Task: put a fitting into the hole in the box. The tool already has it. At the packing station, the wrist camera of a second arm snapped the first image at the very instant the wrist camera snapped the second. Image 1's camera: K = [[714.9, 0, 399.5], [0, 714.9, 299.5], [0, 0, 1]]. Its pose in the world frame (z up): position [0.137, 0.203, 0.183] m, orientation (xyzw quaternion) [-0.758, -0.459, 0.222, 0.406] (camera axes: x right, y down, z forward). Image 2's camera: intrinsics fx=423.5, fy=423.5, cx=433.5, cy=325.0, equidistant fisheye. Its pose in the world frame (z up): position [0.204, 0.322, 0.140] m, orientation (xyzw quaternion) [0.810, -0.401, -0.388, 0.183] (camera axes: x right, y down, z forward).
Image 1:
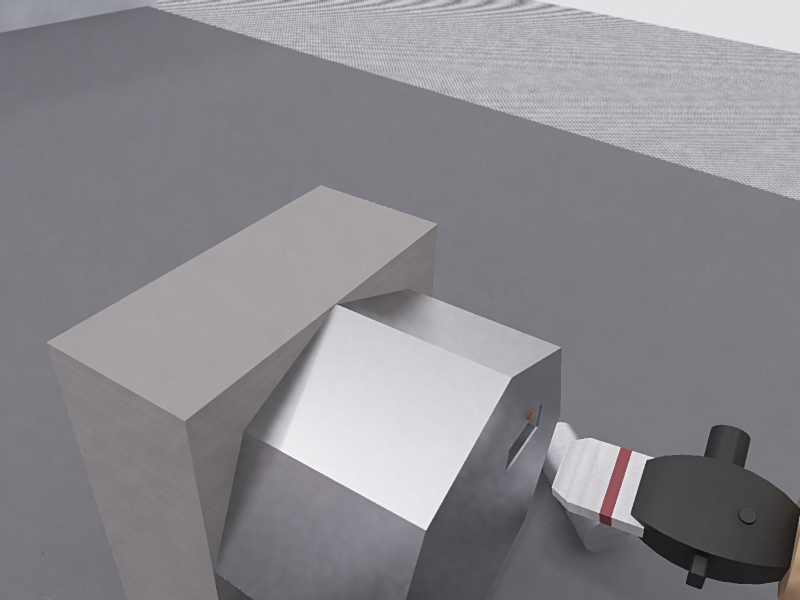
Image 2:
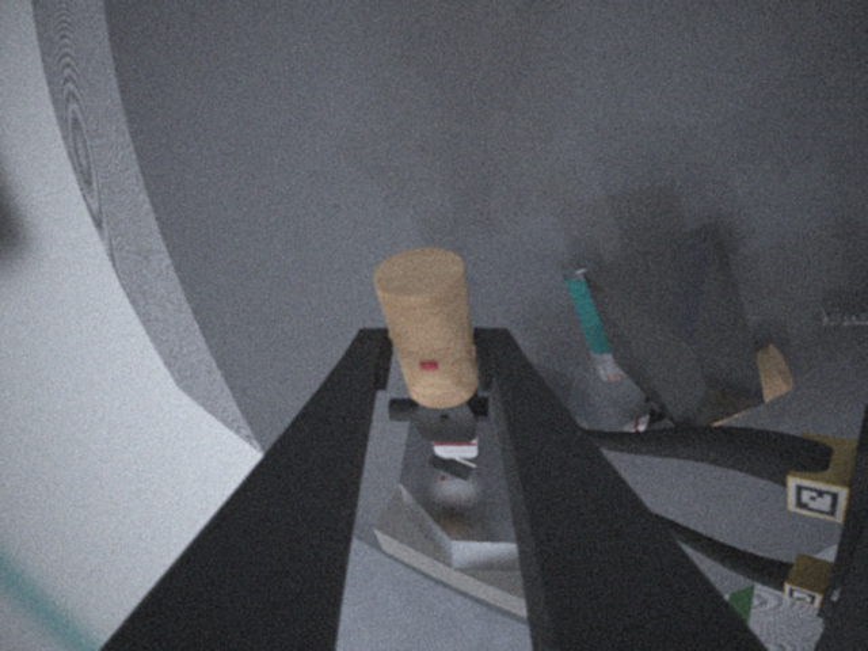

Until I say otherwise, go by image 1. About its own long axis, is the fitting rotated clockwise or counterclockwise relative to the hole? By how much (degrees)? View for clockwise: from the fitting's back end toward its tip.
Counterclockwise, 23 deg
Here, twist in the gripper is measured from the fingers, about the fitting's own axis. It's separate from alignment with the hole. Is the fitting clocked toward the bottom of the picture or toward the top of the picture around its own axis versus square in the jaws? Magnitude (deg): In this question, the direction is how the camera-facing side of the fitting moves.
Up, 5 deg
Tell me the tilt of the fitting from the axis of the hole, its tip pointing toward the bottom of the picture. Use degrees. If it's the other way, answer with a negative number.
6
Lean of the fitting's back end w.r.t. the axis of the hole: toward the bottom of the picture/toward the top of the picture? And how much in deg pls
Up, 6 deg
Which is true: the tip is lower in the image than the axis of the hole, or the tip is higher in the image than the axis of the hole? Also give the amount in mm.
Lower, 3 mm
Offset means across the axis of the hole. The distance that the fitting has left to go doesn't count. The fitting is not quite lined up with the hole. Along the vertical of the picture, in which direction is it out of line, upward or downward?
Downward
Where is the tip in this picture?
(560, 467)
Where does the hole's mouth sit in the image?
(524, 437)
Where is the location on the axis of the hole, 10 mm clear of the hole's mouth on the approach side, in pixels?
(566, 457)
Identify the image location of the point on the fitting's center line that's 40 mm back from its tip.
(764, 536)
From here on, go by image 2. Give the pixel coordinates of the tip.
(458, 453)
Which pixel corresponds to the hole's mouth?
(451, 465)
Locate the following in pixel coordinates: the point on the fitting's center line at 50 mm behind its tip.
(440, 371)
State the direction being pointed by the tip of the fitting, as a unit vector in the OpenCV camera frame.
[0.15, 0.70, 0.70]
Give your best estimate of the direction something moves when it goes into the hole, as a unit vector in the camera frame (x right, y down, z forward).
[0.05, 0.74, 0.67]
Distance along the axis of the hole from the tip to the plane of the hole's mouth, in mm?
10 mm
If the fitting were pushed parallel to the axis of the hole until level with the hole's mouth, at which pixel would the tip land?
(458, 465)
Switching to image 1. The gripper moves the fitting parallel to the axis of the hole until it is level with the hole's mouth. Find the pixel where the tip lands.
(518, 448)
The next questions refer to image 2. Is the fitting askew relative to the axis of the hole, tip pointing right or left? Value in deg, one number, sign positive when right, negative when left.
6
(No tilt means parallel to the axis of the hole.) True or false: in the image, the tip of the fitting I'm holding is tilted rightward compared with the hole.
True
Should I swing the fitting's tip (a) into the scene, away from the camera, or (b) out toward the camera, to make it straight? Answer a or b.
b
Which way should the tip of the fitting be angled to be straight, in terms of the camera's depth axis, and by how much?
Toward the camera, 3°
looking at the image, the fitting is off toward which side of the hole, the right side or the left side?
the right side
